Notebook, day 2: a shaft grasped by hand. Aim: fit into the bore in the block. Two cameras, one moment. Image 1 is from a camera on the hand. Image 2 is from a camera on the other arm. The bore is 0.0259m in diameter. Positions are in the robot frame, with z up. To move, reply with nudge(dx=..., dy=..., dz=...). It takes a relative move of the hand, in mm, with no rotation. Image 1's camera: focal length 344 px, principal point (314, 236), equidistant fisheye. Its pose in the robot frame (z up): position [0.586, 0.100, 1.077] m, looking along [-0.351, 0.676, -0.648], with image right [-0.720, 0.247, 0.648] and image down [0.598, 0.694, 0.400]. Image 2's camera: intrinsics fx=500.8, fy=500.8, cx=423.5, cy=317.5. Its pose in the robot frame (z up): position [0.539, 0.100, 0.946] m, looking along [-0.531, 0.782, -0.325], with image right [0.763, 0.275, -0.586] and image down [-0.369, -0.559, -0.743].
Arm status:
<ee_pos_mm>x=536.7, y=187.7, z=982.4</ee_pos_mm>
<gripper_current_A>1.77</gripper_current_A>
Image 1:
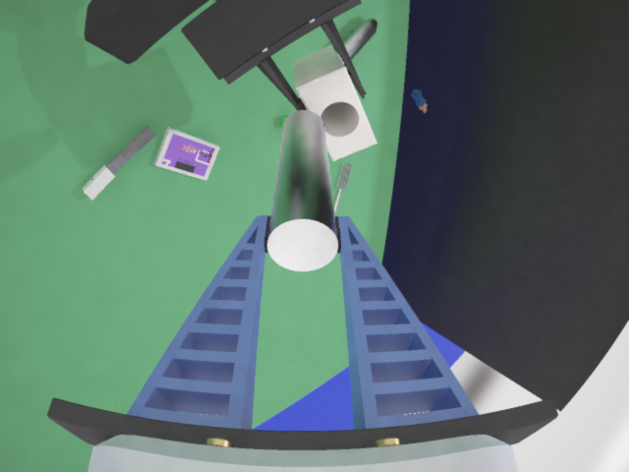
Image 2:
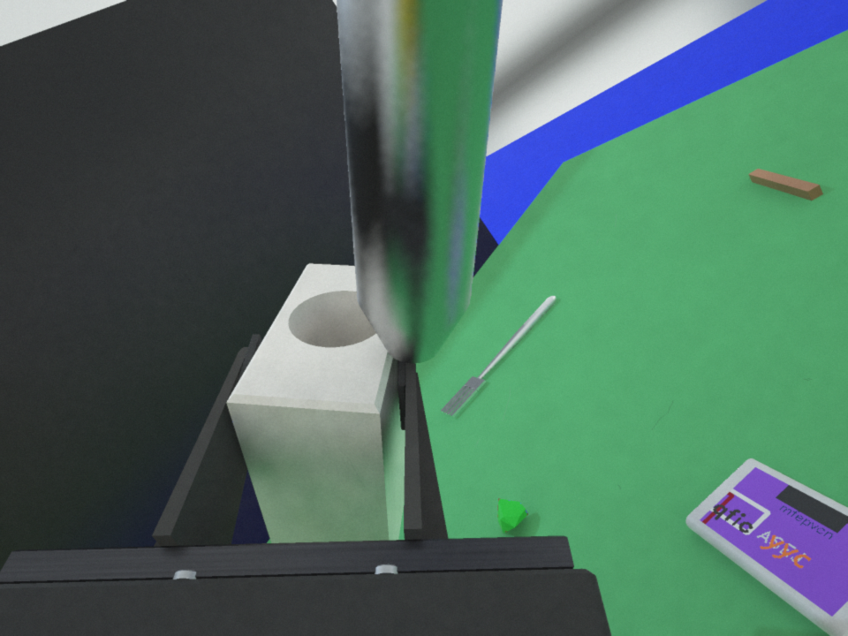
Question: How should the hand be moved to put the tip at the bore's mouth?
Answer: nudge(dx=-18.5, dy=6.4, dz=13.4)

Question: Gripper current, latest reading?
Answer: 1.77 A
